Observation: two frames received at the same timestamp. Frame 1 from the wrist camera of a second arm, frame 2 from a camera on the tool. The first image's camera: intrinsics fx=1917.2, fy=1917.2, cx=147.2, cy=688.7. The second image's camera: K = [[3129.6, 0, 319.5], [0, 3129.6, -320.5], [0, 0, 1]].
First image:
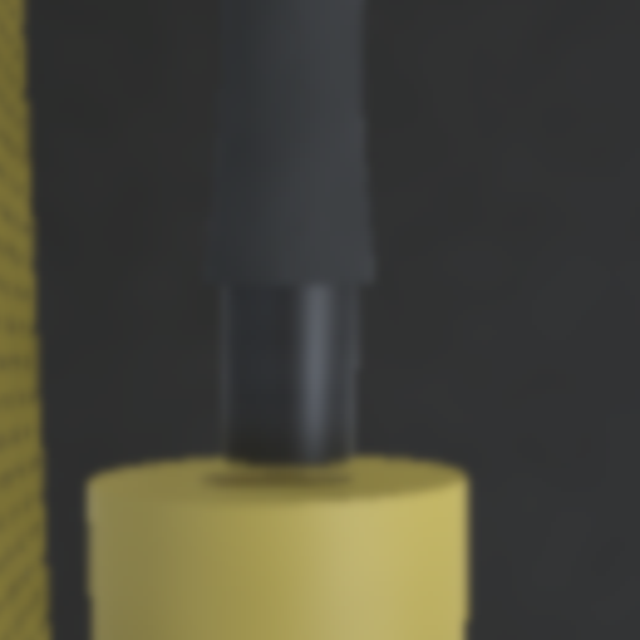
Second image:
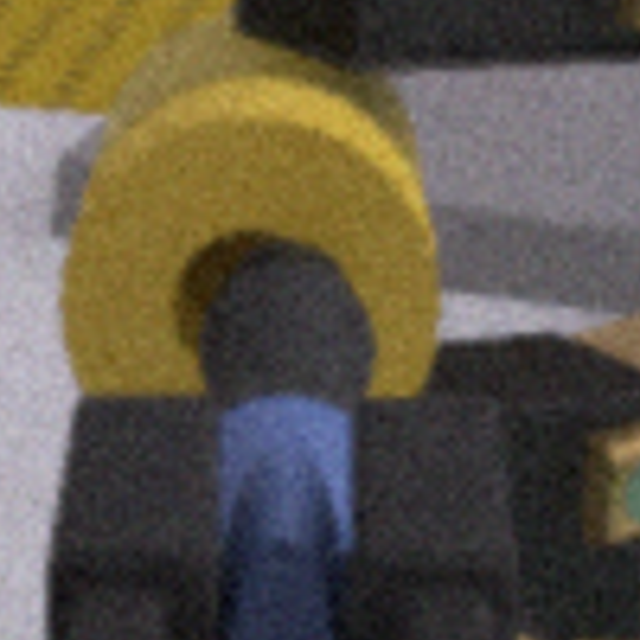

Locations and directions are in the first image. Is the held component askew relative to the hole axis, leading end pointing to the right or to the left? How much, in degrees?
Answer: 1° left
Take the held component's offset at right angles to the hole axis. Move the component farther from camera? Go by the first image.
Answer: Yes
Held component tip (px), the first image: x=286, y=460
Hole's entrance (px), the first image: x=275, y=478
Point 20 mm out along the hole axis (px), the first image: x=272, y=141
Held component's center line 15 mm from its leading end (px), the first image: x=289, y=204
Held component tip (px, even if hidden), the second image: x=287, y=305
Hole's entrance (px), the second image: x=250, y=305
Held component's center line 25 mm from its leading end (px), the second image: x=285, y=424
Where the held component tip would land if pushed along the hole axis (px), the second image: x=288, y=299
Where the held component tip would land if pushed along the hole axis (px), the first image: x=287, y=482
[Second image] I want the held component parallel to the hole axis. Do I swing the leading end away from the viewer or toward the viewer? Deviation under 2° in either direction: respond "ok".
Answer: ok
